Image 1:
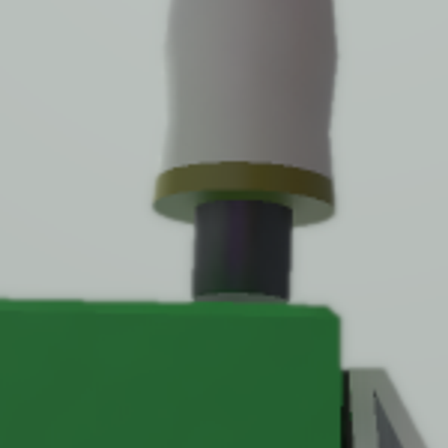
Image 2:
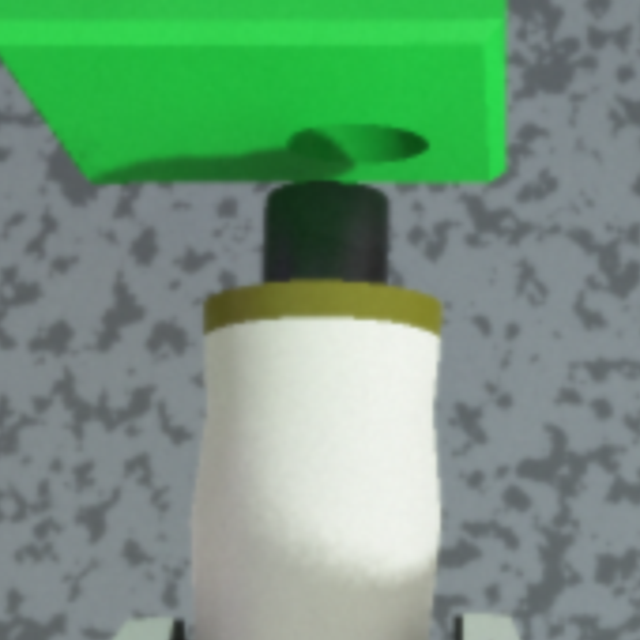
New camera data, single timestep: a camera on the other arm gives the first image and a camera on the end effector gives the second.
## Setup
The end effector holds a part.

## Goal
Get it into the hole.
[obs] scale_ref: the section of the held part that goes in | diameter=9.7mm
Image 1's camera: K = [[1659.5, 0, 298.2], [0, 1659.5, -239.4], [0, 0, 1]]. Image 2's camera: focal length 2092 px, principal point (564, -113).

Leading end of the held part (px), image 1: (240, 301)
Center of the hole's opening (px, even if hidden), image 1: (212, 341)
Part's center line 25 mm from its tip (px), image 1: (250, 49)
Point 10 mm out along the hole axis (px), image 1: (216, 235)
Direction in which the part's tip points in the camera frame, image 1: [-0.02, 0.89, -0.46]
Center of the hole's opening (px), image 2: (357, 144)
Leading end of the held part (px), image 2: (327, 196)
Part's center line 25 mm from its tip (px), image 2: (316, 530)
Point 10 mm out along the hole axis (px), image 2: (353, 272)
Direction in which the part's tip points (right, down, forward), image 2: [-0.01, -0.92, 0.39]
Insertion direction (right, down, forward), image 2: [-0.01, -0.92, 0.39]
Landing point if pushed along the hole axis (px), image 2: (329, 154)
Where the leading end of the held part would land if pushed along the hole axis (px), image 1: (239, 338)
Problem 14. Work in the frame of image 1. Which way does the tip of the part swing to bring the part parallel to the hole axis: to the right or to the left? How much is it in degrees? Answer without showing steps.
0.0°
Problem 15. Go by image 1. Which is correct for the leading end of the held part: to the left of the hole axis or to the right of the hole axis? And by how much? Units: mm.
Right, 2.6 mm
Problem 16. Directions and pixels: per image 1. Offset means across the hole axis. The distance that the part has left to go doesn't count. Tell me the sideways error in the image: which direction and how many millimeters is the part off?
Right, 2.6 mm
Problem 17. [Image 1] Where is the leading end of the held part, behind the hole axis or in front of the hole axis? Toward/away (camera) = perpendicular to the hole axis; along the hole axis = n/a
In front
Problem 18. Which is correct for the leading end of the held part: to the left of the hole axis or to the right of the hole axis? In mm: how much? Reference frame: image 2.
Left, 2.2 mm
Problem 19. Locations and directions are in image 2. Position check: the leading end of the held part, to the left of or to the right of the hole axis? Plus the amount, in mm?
Left, 2.2 mm
